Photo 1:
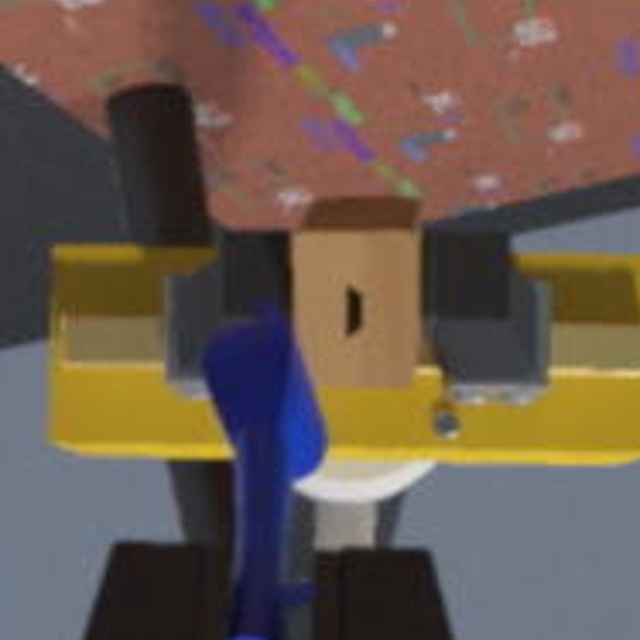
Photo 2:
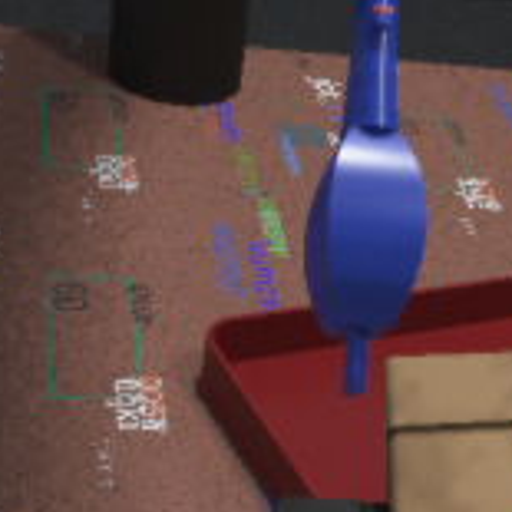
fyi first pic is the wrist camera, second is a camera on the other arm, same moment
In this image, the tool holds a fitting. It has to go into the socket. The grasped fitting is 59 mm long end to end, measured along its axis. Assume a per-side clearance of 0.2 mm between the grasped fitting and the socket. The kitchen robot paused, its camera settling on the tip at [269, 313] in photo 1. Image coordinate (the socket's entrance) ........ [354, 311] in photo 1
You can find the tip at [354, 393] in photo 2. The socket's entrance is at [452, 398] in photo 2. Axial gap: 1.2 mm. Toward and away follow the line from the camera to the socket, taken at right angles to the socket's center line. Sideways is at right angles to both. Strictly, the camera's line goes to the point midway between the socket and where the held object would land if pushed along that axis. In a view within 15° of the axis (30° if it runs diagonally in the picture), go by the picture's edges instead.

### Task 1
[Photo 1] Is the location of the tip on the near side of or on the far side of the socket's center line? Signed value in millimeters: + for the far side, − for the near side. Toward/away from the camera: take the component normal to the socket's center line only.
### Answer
+4

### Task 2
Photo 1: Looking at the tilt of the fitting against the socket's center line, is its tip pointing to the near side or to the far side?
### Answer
near side

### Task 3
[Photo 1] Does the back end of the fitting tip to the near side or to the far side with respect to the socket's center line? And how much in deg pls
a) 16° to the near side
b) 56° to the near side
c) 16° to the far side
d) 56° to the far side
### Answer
c

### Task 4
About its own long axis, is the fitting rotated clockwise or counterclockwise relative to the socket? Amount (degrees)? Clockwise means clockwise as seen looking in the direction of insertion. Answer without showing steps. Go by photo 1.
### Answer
13° counterclockwise

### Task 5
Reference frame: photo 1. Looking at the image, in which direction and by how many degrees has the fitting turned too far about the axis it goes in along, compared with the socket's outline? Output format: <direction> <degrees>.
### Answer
counterclockwise 13

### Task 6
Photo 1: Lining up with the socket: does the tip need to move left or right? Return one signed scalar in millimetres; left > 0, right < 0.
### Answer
-10

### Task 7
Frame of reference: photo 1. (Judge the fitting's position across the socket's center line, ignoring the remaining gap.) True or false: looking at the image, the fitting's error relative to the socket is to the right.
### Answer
False

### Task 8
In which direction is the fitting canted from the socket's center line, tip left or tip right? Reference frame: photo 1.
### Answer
left

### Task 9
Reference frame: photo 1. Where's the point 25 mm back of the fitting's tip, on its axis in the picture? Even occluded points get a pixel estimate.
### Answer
[265, 442]

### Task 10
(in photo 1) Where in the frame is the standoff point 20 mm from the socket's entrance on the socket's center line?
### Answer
[339, 357]

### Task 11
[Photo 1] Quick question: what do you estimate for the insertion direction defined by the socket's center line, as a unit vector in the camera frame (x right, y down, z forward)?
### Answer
[0.11, -0.35, 0.93]

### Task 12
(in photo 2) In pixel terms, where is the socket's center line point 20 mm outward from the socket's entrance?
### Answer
[440, 242]

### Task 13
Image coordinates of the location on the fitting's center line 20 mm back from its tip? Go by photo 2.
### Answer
[364, 212]

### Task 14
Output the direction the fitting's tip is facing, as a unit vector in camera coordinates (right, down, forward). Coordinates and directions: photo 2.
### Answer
[-0.04, 0.99, -0.15]

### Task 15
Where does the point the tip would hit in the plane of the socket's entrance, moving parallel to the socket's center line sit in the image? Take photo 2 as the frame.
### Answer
[355, 403]

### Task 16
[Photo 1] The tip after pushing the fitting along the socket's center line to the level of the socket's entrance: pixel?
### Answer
[270, 310]
